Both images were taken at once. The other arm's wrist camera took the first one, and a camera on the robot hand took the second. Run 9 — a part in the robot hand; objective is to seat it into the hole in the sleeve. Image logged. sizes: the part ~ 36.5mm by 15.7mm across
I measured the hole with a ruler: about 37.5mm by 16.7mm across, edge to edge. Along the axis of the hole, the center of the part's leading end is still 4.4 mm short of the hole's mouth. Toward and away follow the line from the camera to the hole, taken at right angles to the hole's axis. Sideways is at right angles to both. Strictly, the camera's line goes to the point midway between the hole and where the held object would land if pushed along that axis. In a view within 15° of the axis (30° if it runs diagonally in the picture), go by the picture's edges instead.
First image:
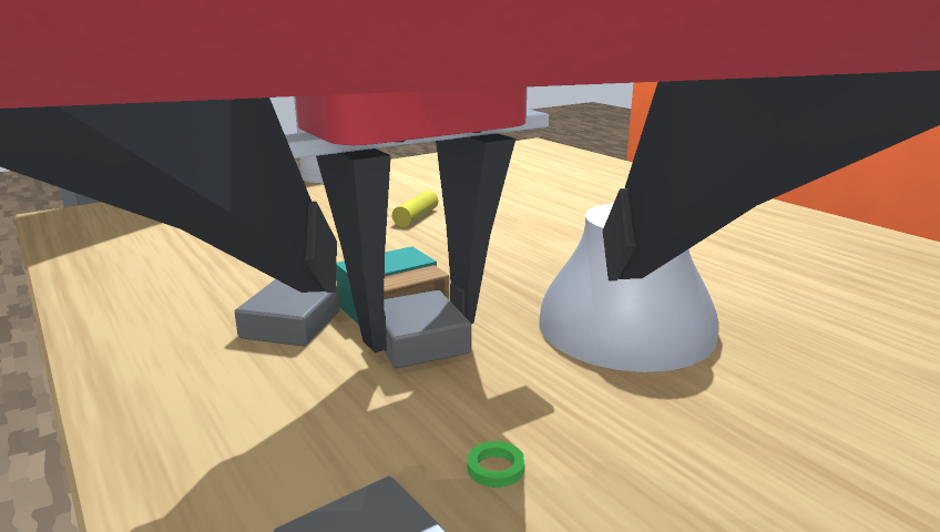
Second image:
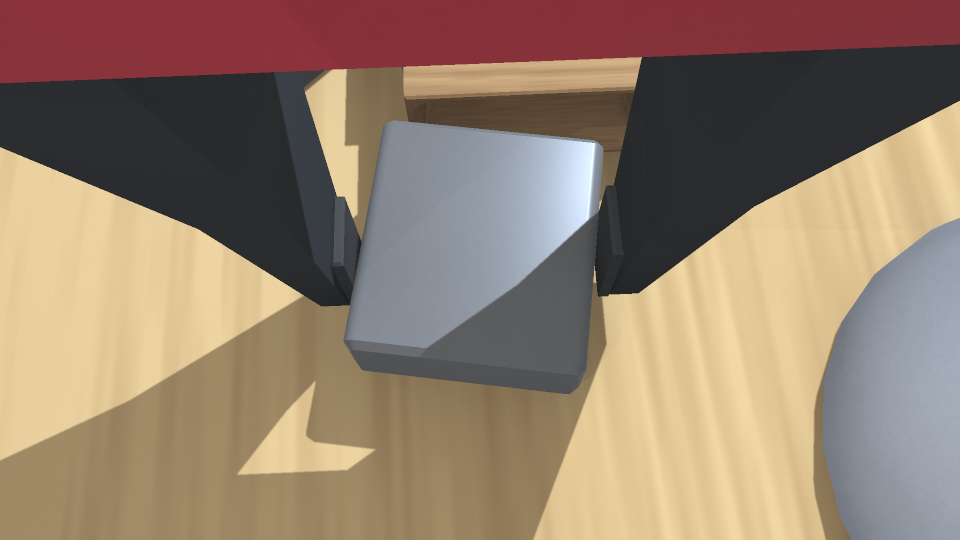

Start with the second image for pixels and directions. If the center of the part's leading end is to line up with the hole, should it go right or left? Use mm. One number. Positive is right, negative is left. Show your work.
Leading end at (493, 149), hole at (530, 126)
Gap along the axis ≈ 4.4 mm
Pushed straight in, it lands at (492, 127)
Its miss has a component of 38.6 px left
Scale that way ≈ 5.77 px/mm
Offset = 38.6 / 5.77 = 6.7 mm
Answer: 6.7
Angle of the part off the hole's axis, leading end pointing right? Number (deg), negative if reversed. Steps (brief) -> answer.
Leading end at (493, 149)
30 mm back along its center line: (471, 315)
If it were straight, that would be at (501, 316)
The difference has a component of 30.0 px left
At about 6.29 px/mm, that's 30.0 / 6.29 = 4.8 mm
Its tail end leans asin(4.8 / 30) = 9° that way, so its leading end points right
Answer: 9
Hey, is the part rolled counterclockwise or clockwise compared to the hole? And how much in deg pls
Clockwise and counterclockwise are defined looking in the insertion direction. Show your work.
Across its leading end, its midline runs from (395, 140) to (592, 159)
Matched to the hole, that would run from (395, 140) to (592, 159)
So it's rolled about 0°
Answer: 0°
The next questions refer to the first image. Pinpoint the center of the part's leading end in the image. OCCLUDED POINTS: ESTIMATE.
(405, 309)
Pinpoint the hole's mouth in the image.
(413, 303)
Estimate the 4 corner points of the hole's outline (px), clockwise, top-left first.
(377, 296), (445, 279), (446, 310), (379, 328)
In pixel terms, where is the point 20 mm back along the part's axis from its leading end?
(419, 327)
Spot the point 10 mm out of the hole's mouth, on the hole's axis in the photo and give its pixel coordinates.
(423, 311)
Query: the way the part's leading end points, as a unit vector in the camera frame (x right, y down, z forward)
[-0.40, -0.34, 0.85]
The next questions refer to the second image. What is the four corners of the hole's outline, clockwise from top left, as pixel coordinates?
(418, 105), (646, 95), (631, 146), (426, 154)
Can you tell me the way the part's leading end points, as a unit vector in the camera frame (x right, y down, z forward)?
[0.12, -0.93, 0.35]
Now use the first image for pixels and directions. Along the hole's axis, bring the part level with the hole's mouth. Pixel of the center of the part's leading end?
(401, 306)
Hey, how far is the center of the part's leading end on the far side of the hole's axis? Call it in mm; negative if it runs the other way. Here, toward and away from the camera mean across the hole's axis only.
-4.9
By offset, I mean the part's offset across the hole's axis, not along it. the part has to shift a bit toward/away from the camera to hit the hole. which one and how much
away, 4.9 mm
